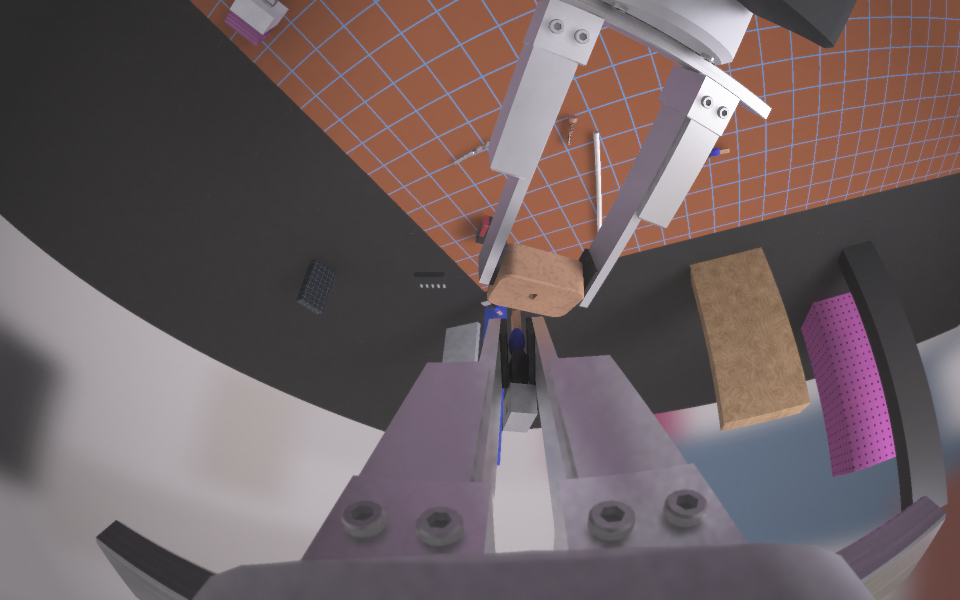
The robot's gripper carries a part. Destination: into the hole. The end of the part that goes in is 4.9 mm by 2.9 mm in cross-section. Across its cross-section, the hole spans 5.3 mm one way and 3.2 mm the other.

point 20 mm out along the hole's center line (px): x=530, y=340
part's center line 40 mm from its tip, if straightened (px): x=508, y=417
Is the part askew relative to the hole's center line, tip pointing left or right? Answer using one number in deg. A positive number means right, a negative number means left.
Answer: -5
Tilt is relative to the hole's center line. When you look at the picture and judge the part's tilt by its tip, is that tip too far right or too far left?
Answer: The tip is too far left.
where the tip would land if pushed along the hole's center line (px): x=516, y=285
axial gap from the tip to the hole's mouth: 12.7 mm
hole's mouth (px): x=532, y=296
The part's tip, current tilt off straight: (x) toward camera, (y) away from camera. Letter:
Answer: y
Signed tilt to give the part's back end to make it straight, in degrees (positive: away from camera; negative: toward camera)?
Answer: +19°
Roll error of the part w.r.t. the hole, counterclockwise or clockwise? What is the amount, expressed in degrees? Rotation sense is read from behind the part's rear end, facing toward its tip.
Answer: Hard to tell from this view: somewhere between 21° clockwise and 16° counterclockwise. A closer look or another angle would help.
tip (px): x=515, y=313
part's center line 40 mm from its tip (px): x=518, y=403
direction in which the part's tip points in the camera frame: [0.04, -0.68, 0.73]
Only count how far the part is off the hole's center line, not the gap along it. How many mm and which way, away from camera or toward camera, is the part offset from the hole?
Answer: 8.6 mm toward the camera.
